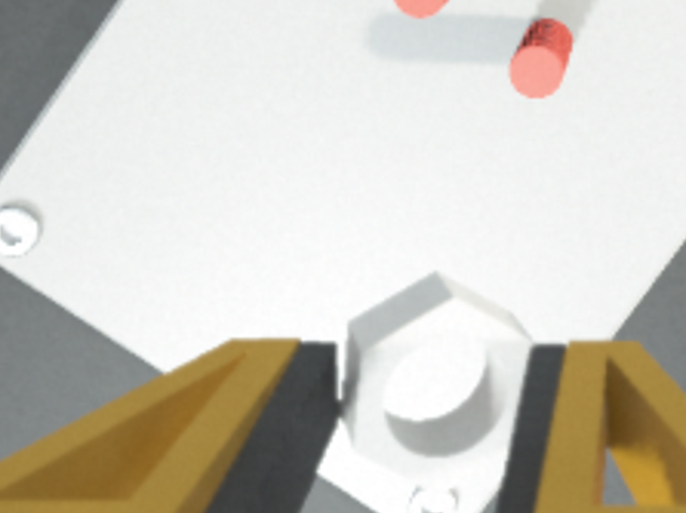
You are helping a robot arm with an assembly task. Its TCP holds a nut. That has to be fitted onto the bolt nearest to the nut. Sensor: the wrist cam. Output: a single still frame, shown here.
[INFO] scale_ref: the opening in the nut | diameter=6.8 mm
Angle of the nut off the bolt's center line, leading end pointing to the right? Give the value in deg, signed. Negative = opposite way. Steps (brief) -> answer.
Leading end at (427, 361)
10 mm back along its center line: (468, 437)
If it were straight, that would be at (395, 443)
The difference has a component of 71.3 px to the right
At about 19.73 px/mm, that's 71.3 / 19.73 = 3.6 mm
Its back end leans asin(3.6 / 10) = 21° that way, so its leading end points to the left
Final answer: -21
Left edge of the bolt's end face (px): (508, 72)
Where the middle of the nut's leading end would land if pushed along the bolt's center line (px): (536, 82)
